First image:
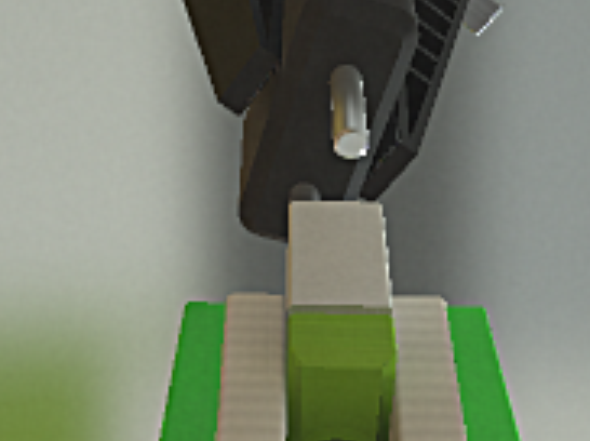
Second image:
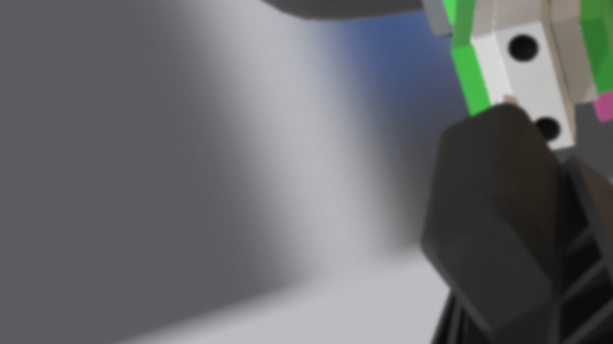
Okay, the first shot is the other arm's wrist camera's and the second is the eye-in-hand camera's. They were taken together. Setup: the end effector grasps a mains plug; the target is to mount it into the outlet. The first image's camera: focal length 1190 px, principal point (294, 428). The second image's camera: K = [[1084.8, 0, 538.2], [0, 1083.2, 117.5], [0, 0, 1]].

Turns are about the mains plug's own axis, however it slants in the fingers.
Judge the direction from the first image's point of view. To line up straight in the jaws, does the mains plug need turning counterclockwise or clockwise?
clockwise

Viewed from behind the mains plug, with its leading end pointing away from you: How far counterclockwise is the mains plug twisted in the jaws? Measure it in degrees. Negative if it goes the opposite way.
-20

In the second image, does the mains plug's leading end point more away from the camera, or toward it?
away

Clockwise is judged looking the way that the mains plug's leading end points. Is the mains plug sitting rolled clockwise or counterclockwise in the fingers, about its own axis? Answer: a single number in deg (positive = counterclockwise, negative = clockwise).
-20
